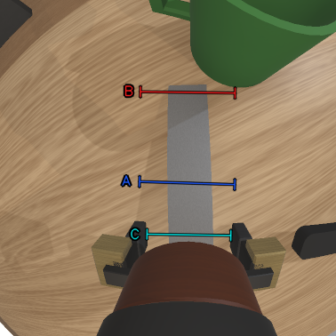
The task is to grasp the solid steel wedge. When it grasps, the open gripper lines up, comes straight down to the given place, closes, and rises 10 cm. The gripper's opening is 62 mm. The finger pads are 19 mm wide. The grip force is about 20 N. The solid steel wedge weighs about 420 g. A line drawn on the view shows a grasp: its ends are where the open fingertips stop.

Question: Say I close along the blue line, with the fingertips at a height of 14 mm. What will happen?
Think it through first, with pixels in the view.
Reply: Open fingertips: (139, 181) and (234, 184)
Way in: clear.
The fingers overlap it by 13 mm from their tips.
Width at the pads: 26 mm
Once gripped, the pads press on it head-on.
Weight: about 420 g
Center of mass: (189, 185), 2 mm horizontally from the middle of where it's gripped
The pads can hold that.
Answer: It's held firmly, and lifts cleanly.
